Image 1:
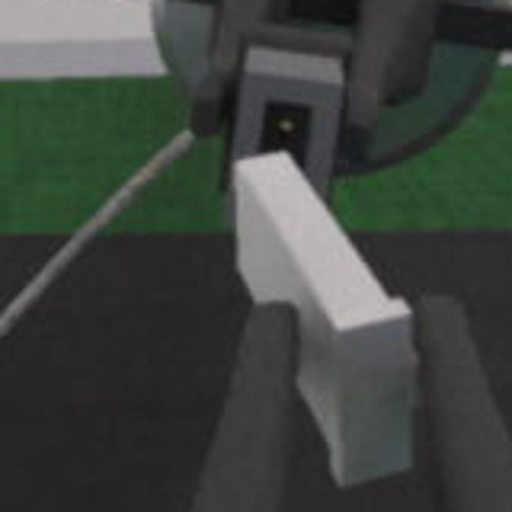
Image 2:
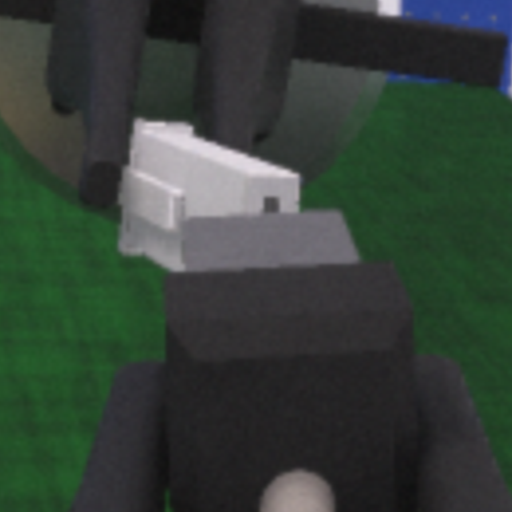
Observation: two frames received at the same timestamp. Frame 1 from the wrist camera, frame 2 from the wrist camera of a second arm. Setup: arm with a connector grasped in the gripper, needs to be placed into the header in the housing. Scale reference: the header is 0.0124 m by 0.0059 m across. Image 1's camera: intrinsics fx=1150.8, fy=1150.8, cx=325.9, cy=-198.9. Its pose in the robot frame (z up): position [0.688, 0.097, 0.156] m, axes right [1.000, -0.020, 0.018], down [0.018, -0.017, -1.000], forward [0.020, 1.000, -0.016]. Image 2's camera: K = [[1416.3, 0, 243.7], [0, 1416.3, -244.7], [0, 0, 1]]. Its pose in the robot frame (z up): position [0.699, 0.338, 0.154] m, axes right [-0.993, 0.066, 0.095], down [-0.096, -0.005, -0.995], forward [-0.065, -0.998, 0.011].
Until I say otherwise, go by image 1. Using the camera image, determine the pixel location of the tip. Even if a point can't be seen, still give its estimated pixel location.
(262, 210)
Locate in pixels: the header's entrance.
(282, 154)
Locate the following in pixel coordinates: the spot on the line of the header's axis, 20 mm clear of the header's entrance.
(279, 215)
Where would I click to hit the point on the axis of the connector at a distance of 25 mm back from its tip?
(352, 361)
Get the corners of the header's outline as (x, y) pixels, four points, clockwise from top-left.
(265, 99), (314, 105), (299, 209), (250, 202)
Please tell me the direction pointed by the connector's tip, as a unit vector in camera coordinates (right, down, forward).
[-0.34, -0.16, 0.93]
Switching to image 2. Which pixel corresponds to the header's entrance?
(265, 335)
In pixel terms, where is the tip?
(267, 241)
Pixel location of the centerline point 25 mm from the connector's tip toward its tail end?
(168, 194)
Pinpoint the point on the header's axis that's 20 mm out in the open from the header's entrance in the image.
(247, 241)
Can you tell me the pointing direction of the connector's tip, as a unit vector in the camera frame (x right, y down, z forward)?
[0.40, -0.11, -0.91]
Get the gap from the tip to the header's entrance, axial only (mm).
19.4 mm
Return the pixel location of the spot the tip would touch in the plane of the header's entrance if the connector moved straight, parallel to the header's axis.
(288, 333)
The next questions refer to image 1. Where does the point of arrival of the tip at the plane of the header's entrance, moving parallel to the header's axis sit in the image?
(268, 151)
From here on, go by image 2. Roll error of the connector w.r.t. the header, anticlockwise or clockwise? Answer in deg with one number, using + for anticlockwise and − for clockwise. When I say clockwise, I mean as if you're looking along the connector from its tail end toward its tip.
+11
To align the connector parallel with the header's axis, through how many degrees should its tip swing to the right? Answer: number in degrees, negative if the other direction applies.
-21
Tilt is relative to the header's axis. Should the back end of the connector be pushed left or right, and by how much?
Right, 21°
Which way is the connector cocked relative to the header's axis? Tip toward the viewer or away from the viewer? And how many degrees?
Toward, 3°
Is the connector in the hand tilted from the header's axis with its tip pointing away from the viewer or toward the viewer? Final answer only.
Toward
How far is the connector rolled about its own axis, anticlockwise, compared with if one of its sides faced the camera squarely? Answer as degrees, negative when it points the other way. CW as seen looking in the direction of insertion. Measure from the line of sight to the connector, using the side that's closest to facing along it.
-19
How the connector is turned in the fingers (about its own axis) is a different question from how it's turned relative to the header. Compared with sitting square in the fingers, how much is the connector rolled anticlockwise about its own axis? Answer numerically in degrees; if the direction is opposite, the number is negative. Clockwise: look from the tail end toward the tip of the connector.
-1
